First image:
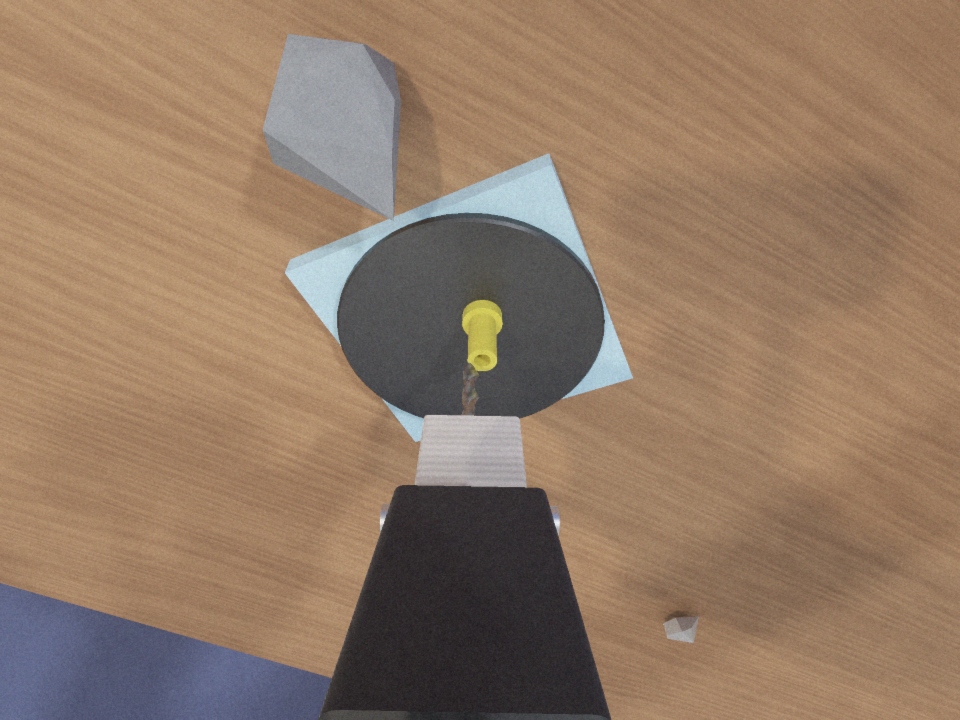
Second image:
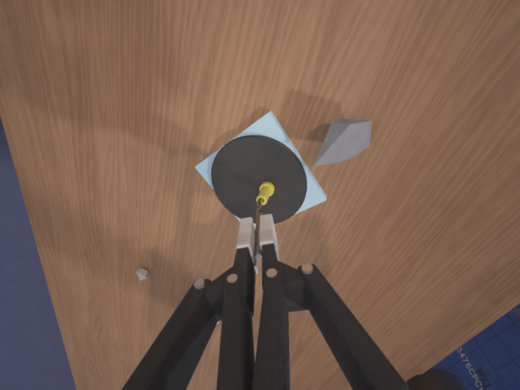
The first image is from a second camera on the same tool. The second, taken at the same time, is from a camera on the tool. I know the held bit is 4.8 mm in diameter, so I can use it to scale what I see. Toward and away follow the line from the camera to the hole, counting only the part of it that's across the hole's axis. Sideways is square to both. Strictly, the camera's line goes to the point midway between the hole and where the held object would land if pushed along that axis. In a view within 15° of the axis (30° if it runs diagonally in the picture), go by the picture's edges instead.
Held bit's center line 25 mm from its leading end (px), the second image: (259, 216)
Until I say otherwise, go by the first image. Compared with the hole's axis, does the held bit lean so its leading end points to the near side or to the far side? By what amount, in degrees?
Far side, 14.2 degrees
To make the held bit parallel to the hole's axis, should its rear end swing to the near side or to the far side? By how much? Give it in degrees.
Far side, 14.2 degrees
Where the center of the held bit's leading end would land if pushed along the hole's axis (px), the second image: (260, 197)
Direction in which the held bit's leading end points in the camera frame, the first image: [0.01, -0.46, 0.89]
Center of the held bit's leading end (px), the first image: (471, 368)
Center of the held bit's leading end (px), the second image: (259, 199)
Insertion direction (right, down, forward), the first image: [0.01, -0.66, 0.75]
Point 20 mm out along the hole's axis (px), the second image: (255, 214)
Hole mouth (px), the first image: (482, 360)
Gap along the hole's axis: 0.004 m
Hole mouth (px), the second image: (261, 200)
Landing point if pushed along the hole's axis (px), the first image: (471, 360)
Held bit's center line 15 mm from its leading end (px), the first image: (470, 394)
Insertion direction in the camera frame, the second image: [0.25, -0.49, 0.84]
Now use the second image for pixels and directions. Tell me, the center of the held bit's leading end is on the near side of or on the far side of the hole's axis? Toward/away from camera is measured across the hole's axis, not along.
Near side
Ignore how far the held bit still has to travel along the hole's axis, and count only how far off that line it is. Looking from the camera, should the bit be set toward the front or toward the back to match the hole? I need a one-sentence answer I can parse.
It should be set toward the back.
